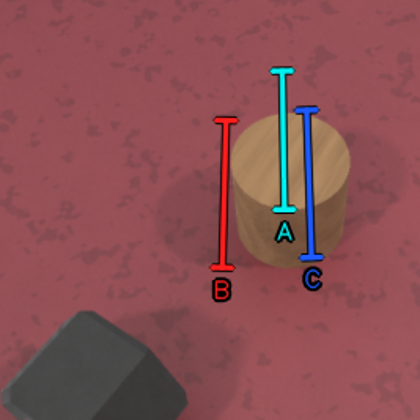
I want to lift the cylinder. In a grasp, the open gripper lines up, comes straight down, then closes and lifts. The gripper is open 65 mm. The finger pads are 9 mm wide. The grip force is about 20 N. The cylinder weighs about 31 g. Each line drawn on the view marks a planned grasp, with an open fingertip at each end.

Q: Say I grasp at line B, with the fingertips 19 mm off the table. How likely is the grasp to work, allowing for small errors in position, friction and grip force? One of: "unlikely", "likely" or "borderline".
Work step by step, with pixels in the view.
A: Open fingertips: (226, 120) and (222, 267)
Way in: clear.
The fingers overlap it by 21 mm from their tips.
They meet a corner or a slope.
That's too steep for friction to hold.
Answer: unlikely
